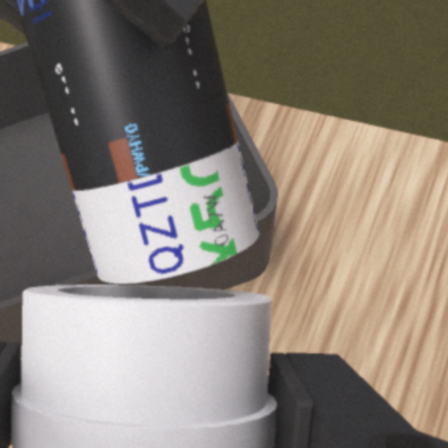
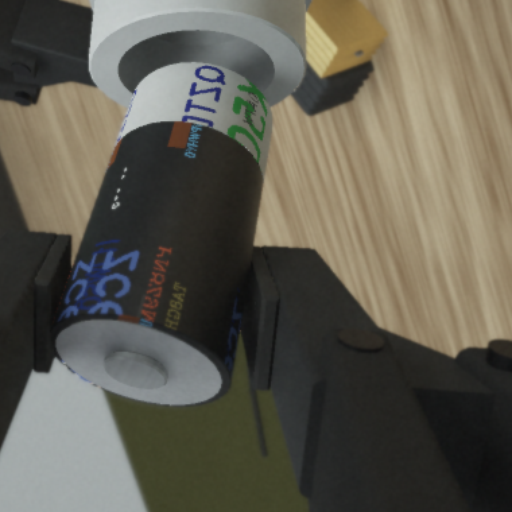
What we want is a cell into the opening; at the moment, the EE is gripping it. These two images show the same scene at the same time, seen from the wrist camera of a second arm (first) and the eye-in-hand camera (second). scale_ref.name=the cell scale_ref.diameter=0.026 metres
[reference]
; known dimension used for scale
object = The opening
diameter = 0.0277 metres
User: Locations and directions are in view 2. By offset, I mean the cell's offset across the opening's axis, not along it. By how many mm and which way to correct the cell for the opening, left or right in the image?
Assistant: 1.3 mm left
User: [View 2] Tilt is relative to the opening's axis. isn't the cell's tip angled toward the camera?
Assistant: no
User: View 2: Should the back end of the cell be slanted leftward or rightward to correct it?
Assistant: It should be slanted rightward.
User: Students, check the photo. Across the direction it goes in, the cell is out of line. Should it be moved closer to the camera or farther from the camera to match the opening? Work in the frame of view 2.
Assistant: Closer
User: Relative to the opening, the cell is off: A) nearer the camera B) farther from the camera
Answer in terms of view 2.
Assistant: B
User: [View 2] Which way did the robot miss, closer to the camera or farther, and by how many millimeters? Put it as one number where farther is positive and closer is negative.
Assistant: +5.1 mm
